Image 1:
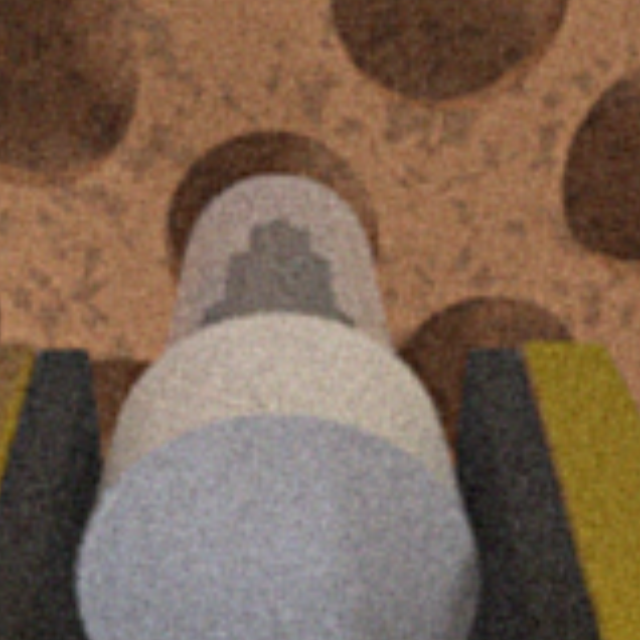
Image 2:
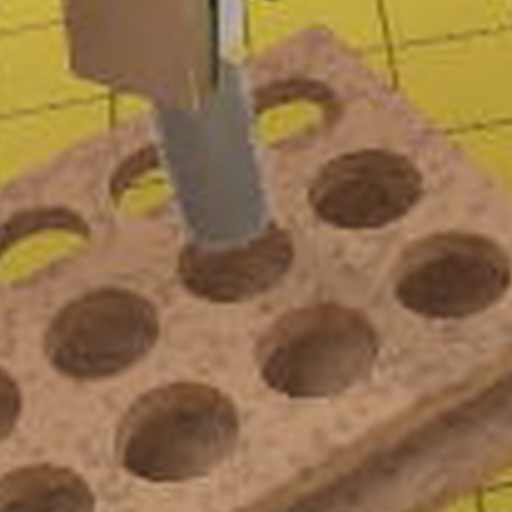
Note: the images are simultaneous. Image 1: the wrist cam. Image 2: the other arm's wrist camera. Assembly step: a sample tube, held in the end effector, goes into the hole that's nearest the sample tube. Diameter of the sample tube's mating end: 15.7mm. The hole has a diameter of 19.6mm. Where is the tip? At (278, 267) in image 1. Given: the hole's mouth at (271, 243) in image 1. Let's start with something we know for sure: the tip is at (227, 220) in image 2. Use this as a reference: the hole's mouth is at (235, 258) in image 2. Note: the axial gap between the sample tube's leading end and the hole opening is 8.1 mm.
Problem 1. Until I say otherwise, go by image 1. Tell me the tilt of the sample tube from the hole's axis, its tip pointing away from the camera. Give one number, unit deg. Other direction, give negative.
0
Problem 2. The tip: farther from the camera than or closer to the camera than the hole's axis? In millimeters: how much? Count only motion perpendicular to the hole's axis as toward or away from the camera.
0.3 mm closer
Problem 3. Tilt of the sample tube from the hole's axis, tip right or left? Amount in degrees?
0 degrees
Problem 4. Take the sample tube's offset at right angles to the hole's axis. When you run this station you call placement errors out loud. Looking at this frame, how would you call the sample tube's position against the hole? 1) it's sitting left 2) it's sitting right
2
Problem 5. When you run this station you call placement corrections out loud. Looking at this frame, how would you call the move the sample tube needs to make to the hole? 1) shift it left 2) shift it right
1
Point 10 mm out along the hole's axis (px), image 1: (269, 278)
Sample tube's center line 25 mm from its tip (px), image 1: (278, 379)
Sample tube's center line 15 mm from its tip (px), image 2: (210, 151)
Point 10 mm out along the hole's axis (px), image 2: (225, 215)
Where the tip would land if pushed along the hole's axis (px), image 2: (235, 255)
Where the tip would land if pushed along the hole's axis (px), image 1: (278, 240)
